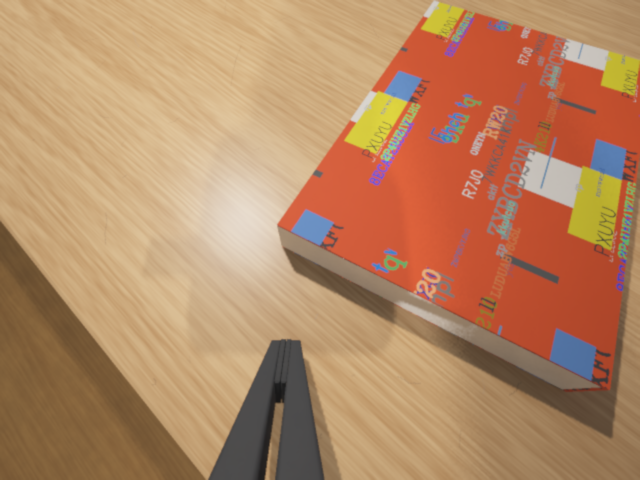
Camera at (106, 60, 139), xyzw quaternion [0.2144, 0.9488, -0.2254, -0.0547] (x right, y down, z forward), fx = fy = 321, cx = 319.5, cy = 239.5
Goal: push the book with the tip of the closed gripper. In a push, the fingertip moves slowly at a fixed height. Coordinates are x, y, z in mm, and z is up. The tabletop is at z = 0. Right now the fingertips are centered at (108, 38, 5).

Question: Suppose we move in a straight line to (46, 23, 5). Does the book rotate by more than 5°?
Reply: No

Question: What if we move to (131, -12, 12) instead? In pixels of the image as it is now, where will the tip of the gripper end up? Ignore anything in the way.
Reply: (190, 259)

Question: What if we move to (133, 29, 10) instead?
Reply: (215, 355)

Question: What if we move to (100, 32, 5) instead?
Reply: (301, 326)
